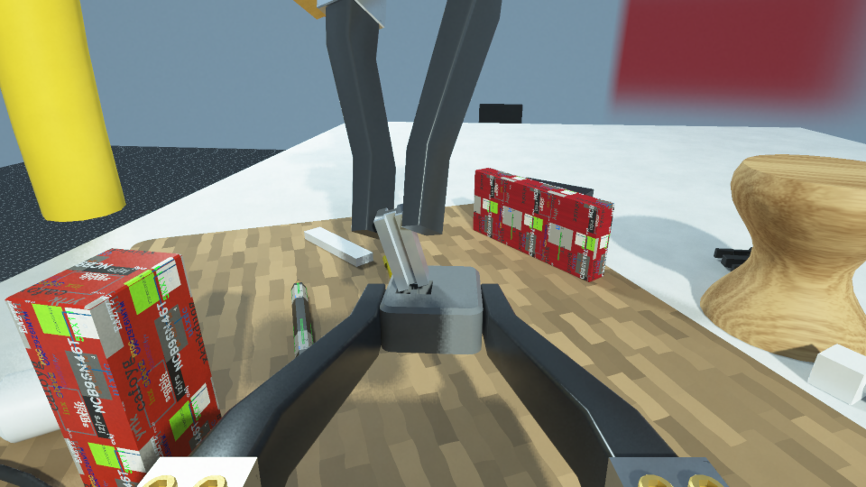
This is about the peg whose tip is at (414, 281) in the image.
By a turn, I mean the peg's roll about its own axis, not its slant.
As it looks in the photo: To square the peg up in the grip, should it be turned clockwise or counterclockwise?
Clockwise

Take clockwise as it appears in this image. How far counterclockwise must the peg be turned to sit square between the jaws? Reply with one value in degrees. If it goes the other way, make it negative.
-26

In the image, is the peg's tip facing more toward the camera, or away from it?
Away

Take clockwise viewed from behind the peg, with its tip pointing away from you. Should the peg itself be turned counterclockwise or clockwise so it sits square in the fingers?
Clockwise
